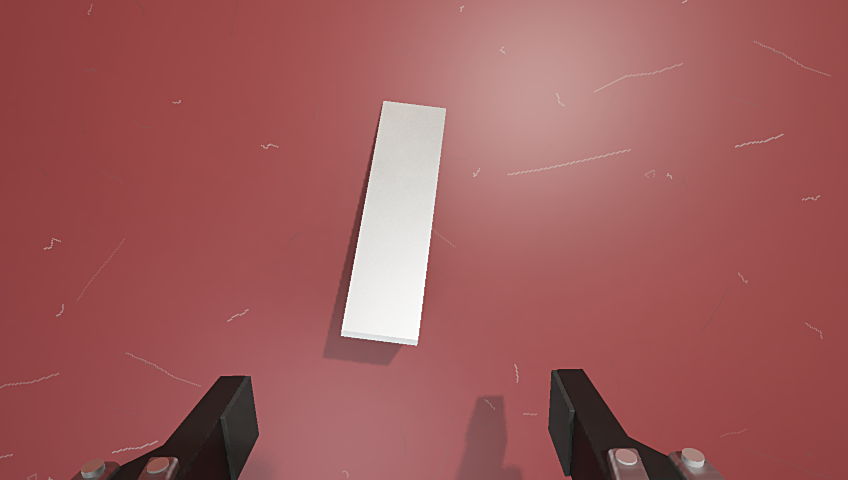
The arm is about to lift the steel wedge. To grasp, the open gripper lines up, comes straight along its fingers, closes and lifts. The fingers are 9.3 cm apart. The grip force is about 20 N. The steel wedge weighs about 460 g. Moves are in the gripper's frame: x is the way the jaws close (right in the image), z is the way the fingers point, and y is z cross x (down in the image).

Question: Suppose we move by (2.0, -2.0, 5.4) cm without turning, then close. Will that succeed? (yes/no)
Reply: yes

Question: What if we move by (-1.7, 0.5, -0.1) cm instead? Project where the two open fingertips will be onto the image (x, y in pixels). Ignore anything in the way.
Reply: (203, 422) and (496, 416)

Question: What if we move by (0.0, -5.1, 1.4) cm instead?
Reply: (250, 239) and (546, 232)
